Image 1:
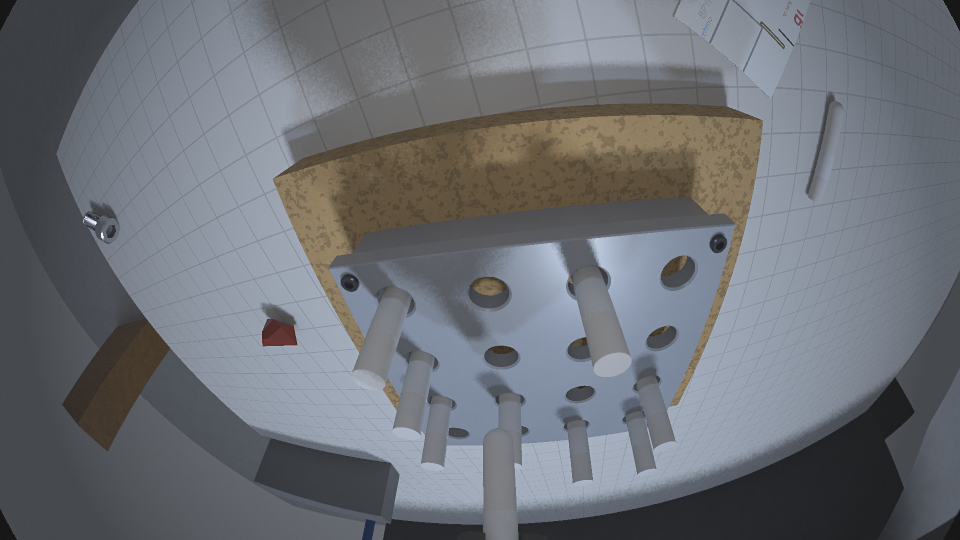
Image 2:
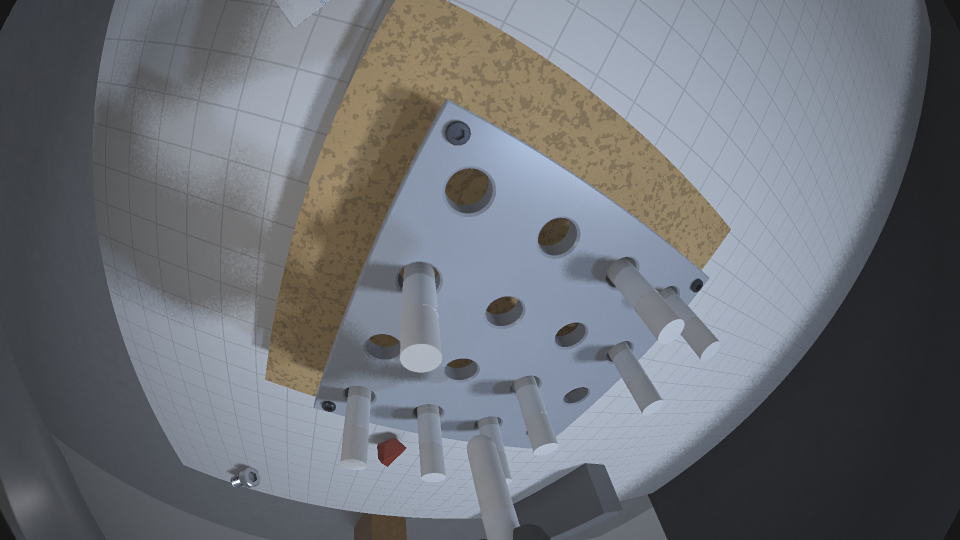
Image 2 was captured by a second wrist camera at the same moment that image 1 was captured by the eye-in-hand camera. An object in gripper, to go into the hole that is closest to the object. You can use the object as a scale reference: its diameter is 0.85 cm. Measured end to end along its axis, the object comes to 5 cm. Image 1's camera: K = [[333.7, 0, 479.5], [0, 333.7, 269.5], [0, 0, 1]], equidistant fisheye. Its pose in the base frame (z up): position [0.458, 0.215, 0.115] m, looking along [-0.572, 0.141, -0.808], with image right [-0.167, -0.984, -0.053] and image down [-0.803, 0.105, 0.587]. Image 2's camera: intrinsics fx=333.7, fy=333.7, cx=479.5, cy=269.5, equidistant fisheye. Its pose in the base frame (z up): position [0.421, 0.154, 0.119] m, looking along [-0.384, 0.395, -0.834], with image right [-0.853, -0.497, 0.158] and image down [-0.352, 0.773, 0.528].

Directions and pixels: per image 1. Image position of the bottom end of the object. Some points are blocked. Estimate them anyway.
[497, 429]
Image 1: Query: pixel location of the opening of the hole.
[501, 358]
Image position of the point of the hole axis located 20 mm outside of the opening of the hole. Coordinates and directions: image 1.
[500, 410]
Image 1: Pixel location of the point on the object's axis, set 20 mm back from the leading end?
[499, 494]
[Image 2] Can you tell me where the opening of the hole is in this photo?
[461, 371]
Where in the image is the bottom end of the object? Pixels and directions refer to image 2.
[478, 436]
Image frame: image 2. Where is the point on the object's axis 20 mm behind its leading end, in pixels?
[493, 496]
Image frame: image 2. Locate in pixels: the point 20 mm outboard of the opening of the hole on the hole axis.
[469, 420]
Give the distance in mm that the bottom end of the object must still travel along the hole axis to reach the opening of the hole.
25.0 mm
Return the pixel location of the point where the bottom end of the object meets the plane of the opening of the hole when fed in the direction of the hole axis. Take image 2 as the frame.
[467, 374]
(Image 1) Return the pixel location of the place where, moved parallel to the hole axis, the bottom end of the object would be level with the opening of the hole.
[499, 363]
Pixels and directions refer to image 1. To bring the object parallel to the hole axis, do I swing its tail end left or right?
Left
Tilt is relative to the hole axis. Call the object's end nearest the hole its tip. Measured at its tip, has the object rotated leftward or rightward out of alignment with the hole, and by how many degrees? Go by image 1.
Leftward, 3°
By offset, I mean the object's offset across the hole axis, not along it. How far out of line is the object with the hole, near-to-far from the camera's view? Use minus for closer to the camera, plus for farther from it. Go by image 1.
+3.0 mm
